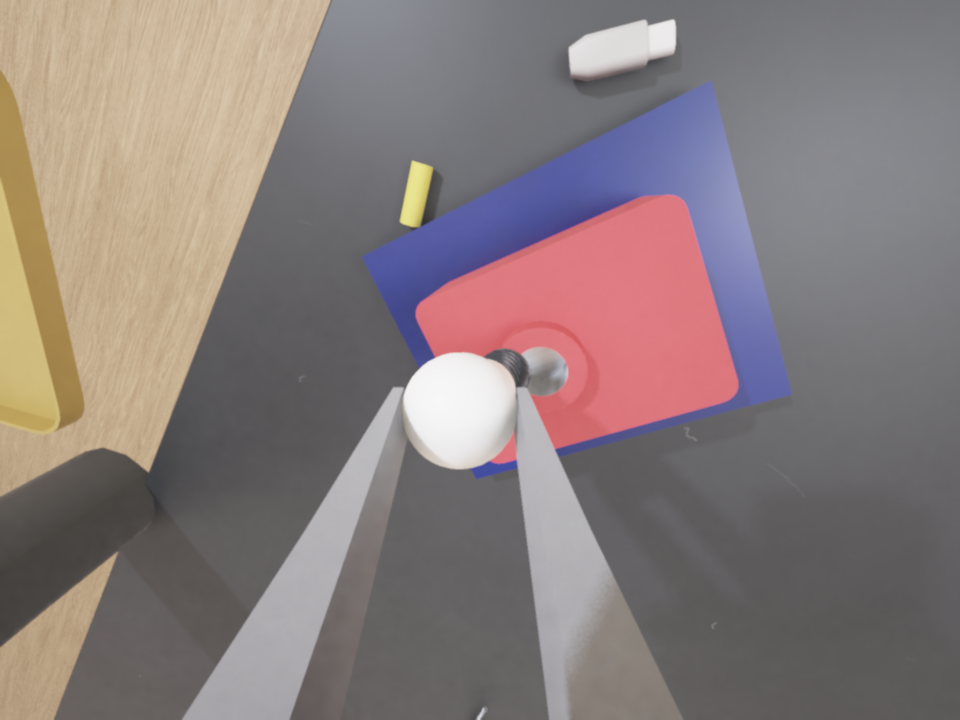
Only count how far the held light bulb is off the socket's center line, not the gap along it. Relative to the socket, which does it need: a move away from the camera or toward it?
away
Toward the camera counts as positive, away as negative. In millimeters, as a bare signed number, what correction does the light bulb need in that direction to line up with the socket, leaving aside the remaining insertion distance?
-1
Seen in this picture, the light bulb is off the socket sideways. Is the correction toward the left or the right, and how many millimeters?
Toward the right, 11 mm
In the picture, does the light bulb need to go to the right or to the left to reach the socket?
It needs to go to the right.
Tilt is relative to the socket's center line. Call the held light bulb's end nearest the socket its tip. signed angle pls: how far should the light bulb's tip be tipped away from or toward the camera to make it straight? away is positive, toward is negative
-4°
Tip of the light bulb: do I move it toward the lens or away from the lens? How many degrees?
Toward the lens, 4°
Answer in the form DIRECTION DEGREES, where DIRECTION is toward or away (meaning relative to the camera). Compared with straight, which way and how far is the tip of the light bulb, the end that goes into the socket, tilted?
away 4
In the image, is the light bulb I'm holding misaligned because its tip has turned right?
Yes
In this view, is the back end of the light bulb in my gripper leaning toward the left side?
Yes
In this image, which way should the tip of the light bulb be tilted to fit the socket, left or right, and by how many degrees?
Left, 13 degrees
